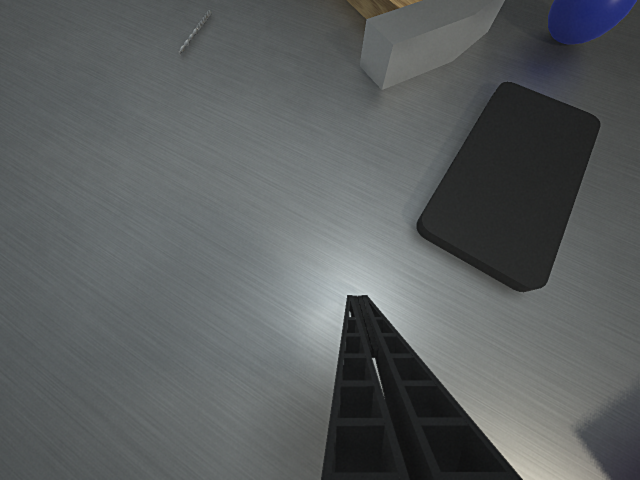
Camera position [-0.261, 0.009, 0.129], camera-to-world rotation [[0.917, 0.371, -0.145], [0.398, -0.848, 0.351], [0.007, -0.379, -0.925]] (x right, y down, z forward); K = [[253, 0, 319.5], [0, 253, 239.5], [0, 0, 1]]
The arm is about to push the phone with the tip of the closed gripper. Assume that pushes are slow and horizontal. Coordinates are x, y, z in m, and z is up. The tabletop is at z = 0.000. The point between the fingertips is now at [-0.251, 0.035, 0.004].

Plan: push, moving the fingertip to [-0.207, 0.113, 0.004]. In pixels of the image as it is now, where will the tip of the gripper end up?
[477, 202]

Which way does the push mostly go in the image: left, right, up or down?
right

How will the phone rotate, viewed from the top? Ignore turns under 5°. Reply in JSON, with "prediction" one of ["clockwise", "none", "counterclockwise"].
{"prediction": "none"}

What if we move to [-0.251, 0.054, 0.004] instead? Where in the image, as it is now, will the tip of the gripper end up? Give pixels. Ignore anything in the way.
[369, 264]

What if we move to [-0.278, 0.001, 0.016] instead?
[272, 345]
